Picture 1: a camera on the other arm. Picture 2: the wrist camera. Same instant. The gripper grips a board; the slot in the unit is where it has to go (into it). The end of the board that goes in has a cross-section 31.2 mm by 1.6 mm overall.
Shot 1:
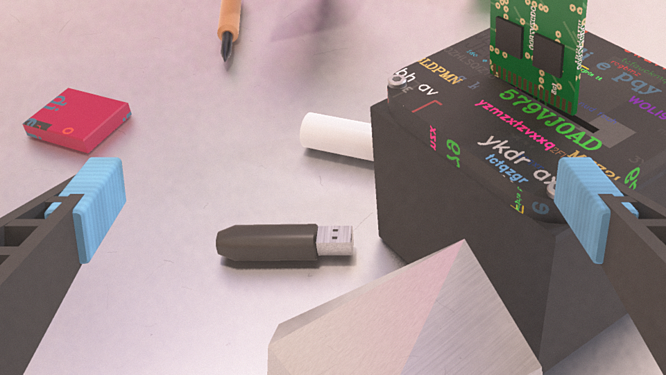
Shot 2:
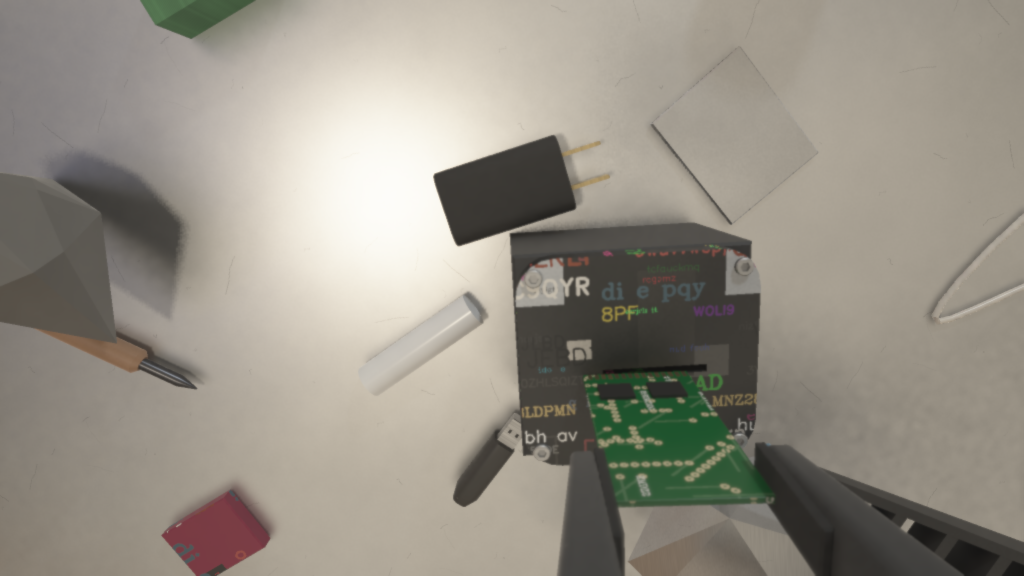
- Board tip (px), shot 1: [531, 92]
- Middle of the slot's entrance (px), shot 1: [550, 104]
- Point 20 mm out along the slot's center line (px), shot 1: [557, 40]
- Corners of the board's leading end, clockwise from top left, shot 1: [489, 73], [493, 71], [576, 114], [572, 116]
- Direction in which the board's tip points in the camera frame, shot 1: [0.12, 0.78, 0.62]
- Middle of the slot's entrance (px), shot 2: [654, 370]
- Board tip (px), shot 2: [634, 375]
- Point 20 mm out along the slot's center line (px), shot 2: [673, 396]
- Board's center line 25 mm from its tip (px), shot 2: [650, 410]
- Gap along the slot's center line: 1.0 mm
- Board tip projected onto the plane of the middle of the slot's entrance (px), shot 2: [633, 374]
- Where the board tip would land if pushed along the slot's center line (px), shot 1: [530, 95]
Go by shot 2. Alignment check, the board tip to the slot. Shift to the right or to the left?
Right
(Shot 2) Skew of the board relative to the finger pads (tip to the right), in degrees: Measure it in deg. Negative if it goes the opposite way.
0
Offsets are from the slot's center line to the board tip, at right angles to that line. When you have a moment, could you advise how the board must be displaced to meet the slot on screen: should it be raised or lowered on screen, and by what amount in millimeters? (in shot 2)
Raised, 1.2 mm
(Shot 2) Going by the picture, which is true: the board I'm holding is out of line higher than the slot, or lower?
lower
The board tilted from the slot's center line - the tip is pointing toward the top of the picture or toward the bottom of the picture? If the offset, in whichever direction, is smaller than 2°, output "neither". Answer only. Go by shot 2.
neither
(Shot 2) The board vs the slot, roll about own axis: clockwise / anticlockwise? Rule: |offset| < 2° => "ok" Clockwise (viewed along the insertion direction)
ok
